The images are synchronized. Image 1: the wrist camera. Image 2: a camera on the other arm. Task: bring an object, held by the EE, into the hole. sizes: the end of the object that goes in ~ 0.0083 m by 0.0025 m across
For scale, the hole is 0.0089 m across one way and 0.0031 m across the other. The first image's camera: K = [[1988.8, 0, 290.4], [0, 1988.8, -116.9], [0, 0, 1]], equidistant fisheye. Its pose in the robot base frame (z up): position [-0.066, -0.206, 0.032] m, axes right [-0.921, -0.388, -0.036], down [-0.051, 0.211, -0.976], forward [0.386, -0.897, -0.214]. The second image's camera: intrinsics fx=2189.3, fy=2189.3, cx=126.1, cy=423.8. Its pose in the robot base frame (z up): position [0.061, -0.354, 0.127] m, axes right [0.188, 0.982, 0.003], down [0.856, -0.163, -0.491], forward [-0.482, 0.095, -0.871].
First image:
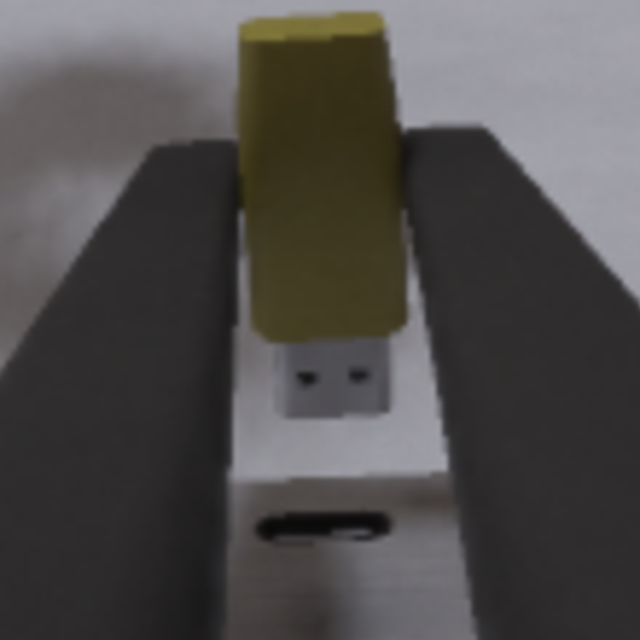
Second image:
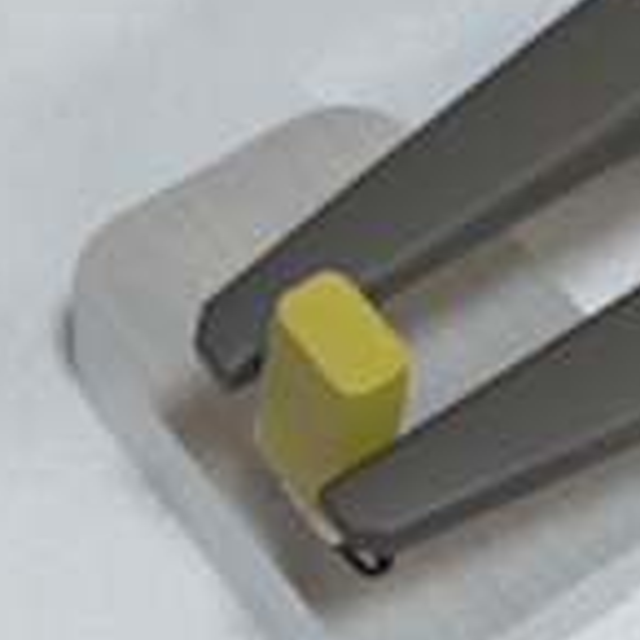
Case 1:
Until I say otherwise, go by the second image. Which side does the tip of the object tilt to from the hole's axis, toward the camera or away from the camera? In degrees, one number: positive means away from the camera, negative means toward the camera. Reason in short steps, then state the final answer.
If it were straight, the object would be seen about 28° from end-on
It's seen about 26° from end-on
Its tail end leans 28 - 26 = 2° toward the camera, so its tip points away from the camera
Answer: 2

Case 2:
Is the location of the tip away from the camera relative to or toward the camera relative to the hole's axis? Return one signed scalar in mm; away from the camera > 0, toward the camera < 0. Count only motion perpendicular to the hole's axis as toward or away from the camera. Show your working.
The second image: tip at (313, 504), hole at (350, 531)
The first image: tip at (335, 411), hole at (323, 527)
Let g be the gap along the axis, d the offset away from the second image's camera, and s the offset to the right in the second image
s ≈ -3.5 mm
In the second image it looks 1.6 mm out along the axis: 0.46 g + 0.89 d + 0.02 s = 1.6
In the first image it looks 8.3 mm out along the axis: 0.86 g - 0.37 d - 0.36 s = 8.3
Solving: g = 7.4 mm, d = -1.9 mm
Answer: -1.9

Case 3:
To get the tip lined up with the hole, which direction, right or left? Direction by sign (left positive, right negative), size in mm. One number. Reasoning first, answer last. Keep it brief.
Tip at (313, 504), hole at (350, 531)
Gap along the axis ≈ 7.3 mm
Pushed straight in, it lands at (306, 543)
Its miss has a component of 40.9 px left
Scale that way ≈ 11.71 px/mm
Offset = 40.9 / 11.71 = 3.5 mm
Answer: -3.5
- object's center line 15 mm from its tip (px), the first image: (323, 216)
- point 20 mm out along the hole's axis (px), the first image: (315, 271)
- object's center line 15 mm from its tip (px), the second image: (327, 420)
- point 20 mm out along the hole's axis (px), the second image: (374, 416)
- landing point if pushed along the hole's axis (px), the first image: (338, 499)
